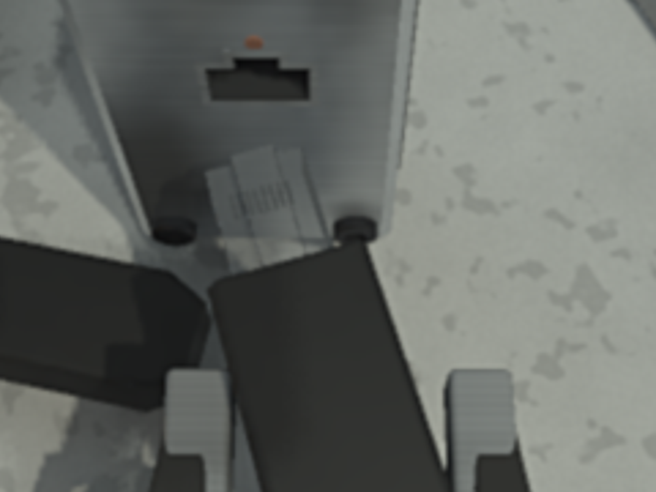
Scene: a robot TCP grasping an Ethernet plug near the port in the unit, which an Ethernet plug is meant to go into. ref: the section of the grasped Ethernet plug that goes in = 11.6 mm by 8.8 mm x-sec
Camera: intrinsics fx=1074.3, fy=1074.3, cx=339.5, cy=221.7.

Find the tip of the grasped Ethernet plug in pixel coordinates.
(254, 171)
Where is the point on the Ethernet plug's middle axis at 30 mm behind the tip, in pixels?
(326, 405)
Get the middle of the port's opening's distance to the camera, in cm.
12.5 cm
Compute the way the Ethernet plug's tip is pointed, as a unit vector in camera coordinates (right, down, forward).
[-0.29, -0.86, 0.41]
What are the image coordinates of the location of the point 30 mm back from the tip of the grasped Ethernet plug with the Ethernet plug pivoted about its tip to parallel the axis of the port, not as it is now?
(244, 415)
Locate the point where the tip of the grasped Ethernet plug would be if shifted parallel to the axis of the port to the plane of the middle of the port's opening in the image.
(256, 124)
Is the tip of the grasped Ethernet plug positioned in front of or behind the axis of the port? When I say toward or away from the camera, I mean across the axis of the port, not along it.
Behind
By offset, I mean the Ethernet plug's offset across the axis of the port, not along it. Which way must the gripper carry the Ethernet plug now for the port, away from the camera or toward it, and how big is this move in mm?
Toward the camera, 8.8 mm.
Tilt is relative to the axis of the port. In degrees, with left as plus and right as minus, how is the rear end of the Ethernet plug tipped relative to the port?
-17°
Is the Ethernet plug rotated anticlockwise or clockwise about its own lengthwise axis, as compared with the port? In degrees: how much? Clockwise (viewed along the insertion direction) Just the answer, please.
0 deg
